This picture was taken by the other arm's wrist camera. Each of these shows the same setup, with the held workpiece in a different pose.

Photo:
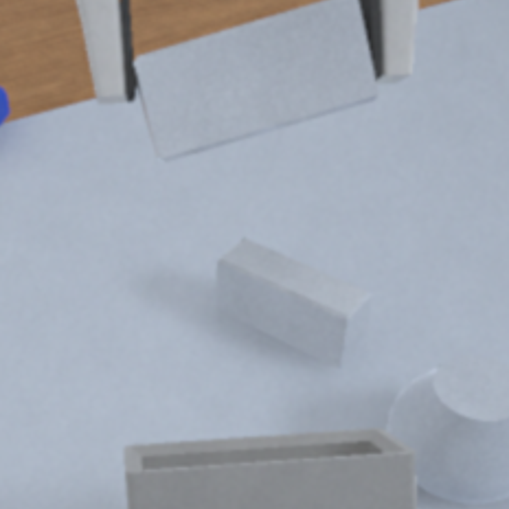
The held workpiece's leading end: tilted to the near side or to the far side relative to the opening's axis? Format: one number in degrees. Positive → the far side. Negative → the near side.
+8
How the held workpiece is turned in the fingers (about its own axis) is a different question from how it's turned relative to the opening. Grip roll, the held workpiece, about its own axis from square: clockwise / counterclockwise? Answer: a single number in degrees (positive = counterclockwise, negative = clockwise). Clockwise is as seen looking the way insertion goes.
+1
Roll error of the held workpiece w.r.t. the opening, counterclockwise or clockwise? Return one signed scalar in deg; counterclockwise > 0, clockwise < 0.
0
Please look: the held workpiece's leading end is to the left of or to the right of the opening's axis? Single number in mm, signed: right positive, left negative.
+4.0
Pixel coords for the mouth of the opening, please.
(261, 449)
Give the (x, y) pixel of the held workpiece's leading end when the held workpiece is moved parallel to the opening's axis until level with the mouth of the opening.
(279, 441)
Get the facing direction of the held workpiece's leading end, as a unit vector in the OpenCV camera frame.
[0.28, 0.93, 0.23]

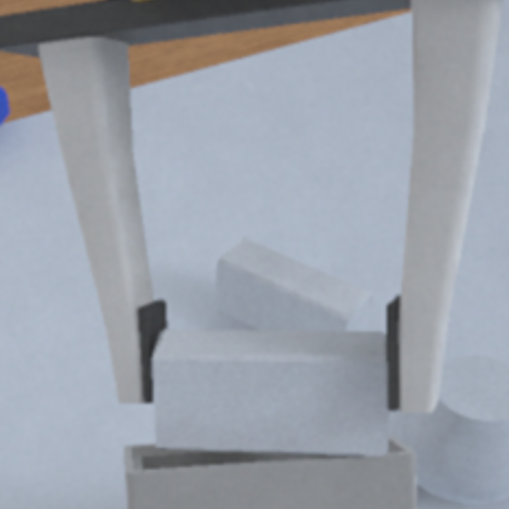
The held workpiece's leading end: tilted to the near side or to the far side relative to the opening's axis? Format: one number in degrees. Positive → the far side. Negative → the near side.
+16
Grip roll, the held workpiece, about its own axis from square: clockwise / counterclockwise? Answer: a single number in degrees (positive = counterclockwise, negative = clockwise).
+14
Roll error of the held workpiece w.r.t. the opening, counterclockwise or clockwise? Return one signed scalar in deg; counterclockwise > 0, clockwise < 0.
-10
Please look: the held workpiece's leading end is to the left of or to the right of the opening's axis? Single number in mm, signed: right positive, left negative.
+1.9
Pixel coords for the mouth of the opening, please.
(261, 449)
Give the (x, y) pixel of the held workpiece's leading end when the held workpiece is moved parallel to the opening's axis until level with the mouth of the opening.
(270, 453)
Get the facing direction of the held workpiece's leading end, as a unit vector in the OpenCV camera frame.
[0.05, 0.91, 0.40]

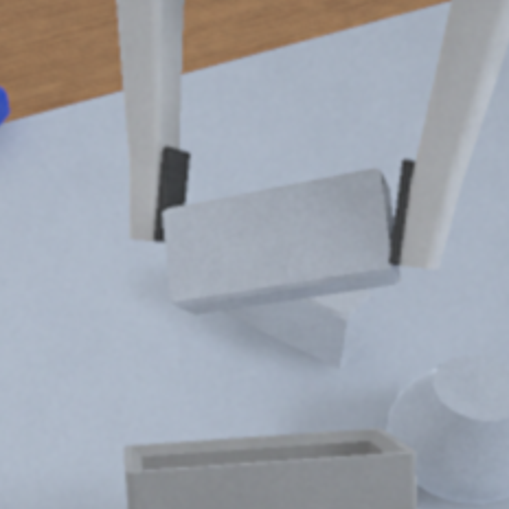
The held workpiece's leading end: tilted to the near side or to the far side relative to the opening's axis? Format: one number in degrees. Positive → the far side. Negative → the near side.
-14
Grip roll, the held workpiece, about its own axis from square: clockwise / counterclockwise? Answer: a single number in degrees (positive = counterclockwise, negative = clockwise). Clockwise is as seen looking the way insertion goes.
+3
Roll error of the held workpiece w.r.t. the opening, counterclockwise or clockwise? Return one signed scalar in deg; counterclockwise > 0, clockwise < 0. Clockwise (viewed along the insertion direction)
-22
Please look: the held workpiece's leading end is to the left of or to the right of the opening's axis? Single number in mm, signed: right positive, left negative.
+6.6
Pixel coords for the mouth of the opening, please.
(261, 449)
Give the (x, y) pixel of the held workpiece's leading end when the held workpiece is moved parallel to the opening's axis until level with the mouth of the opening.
(292, 445)
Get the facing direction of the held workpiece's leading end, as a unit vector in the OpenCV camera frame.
[0.08, 0.99, -0.12]

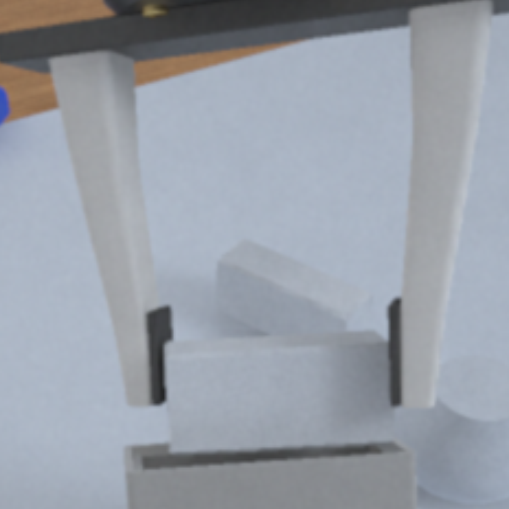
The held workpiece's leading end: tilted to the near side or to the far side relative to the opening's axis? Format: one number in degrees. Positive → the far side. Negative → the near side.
+6
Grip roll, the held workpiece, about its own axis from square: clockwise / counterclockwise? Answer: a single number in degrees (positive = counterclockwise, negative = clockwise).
+19
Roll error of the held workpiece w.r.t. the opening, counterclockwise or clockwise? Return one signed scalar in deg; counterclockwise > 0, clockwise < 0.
-1
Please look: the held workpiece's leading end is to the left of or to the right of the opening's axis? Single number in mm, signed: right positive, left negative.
+3.4
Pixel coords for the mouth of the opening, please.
(261, 449)
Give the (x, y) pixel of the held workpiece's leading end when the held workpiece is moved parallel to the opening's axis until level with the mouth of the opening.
(277, 448)
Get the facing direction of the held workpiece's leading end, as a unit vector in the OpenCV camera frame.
[0.06, 0.97, 0.23]

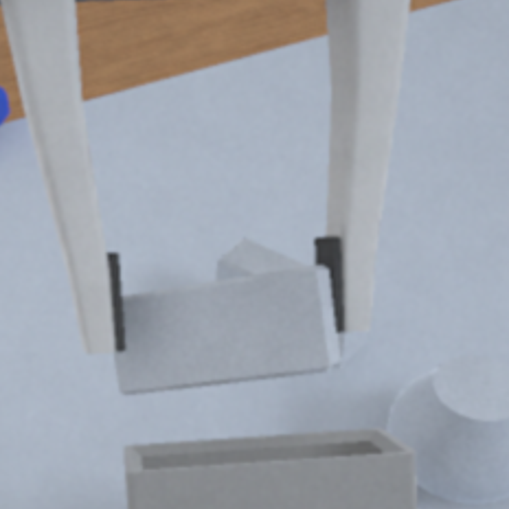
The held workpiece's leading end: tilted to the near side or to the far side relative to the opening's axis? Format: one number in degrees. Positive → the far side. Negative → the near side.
-4
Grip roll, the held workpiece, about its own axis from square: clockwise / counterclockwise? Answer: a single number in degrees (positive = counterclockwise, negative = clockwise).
-29
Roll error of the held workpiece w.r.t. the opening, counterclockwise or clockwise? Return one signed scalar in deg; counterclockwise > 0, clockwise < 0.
-21
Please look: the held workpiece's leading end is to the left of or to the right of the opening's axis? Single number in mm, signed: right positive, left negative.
-5.8
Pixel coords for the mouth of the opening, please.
(261, 449)
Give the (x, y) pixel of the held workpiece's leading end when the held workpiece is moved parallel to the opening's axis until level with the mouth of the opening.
(233, 446)
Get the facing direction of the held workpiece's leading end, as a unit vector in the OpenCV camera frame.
[0.15, 0.99, 0.05]

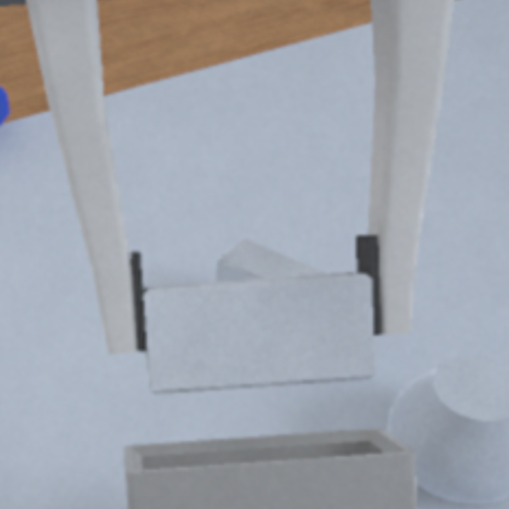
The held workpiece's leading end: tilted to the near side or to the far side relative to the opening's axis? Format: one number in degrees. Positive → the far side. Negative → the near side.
0
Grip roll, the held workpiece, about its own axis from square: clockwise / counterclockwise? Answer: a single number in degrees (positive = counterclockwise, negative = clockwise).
0
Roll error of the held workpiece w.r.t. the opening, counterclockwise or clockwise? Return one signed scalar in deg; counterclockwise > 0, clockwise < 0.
0
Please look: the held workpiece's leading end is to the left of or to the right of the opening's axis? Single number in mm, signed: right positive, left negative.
0.0
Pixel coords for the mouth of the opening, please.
(261, 449)
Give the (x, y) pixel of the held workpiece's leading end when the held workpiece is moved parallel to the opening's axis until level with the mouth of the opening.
(261, 449)
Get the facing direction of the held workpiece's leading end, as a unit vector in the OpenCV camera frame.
[0.07, 0.99, 0.13]

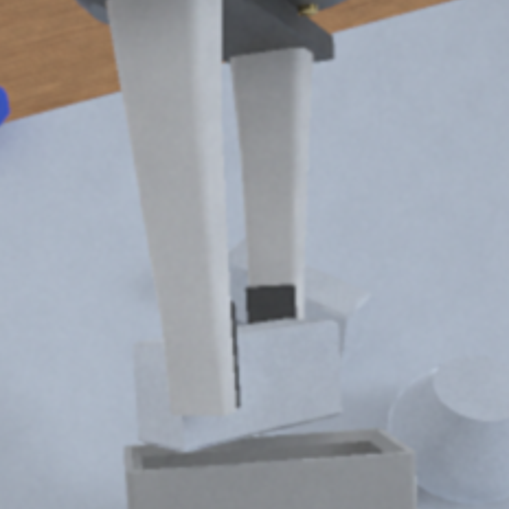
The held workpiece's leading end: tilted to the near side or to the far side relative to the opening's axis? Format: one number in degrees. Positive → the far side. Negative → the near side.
0
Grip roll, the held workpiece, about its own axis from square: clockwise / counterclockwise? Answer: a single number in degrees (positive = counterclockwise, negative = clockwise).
-30
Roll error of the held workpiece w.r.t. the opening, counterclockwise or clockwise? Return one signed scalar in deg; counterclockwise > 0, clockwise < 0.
+36
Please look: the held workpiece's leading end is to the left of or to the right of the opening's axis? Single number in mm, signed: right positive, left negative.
-3.3
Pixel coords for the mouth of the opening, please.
(261, 449)
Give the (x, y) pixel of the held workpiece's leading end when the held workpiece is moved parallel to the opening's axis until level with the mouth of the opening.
(245, 448)
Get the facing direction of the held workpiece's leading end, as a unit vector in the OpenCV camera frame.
[0.07, 0.99, 0.13]

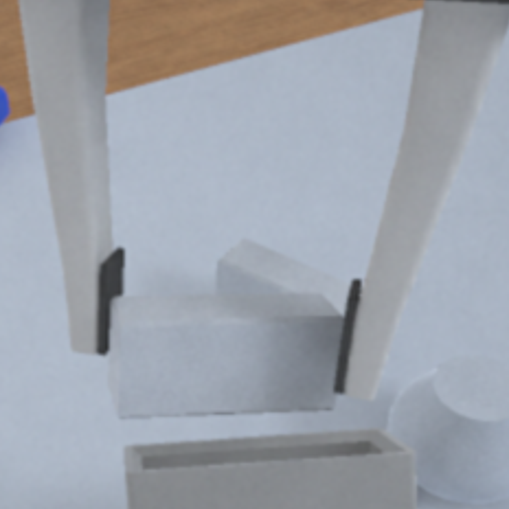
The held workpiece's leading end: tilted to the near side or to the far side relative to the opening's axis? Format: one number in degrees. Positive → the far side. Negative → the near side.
+18
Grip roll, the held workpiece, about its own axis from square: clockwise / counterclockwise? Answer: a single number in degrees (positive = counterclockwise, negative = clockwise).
+26
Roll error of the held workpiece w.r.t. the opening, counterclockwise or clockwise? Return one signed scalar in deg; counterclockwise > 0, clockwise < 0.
+8
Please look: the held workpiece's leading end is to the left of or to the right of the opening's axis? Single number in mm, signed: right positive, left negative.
-8.2
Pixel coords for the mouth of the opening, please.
(261, 449)
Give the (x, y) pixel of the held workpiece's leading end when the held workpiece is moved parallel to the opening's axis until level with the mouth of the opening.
(222, 451)
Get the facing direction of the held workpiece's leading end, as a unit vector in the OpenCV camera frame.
[-0.03, 0.90, 0.43]
